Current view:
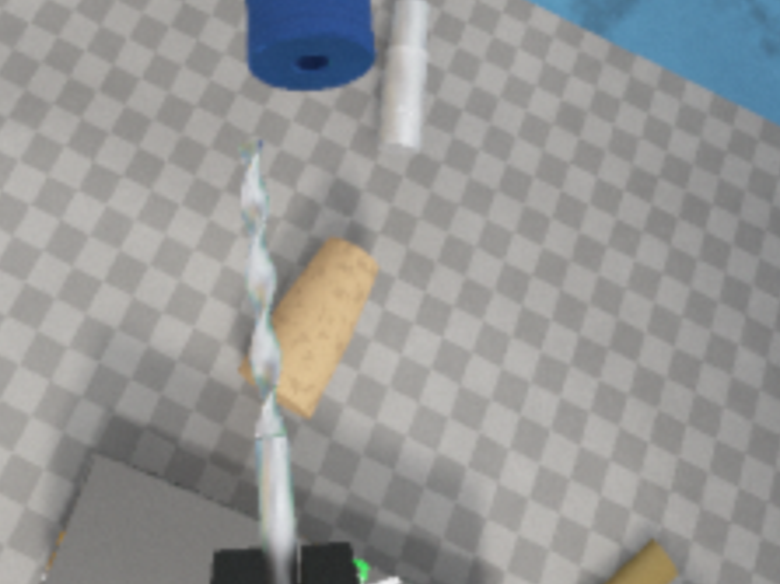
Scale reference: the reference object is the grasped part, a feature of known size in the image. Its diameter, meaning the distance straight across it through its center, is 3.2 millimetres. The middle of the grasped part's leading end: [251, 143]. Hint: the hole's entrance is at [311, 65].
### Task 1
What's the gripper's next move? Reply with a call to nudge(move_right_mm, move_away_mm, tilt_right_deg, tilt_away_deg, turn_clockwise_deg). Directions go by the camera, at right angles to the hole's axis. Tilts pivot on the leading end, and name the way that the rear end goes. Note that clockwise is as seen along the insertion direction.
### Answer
nudge(7.3, 0.3, -2, 0, 0)
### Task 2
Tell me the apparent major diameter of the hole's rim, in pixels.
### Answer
35 px
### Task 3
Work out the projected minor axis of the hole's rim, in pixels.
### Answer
16 px
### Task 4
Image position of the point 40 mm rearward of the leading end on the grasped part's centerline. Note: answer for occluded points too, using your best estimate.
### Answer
[279, 553]
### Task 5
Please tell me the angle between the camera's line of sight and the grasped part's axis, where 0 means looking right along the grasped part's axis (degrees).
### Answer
67°
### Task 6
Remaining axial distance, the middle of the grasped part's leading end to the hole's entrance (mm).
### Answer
10 mm
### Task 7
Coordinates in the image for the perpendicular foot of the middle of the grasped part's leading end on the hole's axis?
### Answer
[316, 141]
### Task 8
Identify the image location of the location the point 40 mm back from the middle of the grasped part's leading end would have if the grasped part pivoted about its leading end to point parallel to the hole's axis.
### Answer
[262, 555]
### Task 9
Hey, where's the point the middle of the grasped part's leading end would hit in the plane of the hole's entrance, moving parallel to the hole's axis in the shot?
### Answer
[249, 66]
